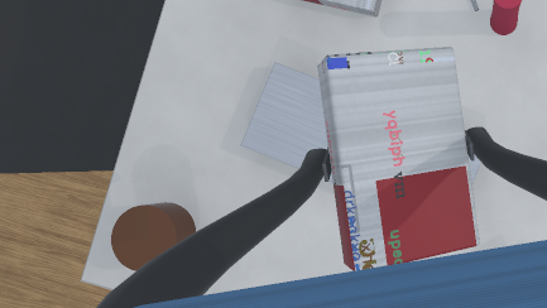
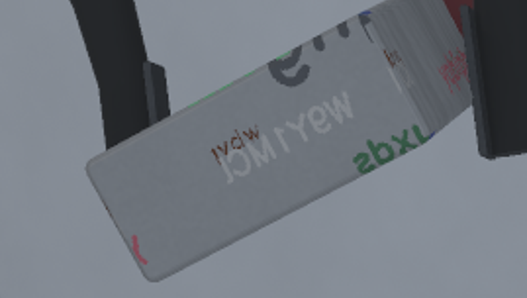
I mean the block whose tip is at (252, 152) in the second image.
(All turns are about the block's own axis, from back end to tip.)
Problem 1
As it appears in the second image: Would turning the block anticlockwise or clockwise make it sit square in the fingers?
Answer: clockwise
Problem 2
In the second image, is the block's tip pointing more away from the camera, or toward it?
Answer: toward
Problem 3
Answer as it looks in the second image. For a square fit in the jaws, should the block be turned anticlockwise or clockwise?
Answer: clockwise
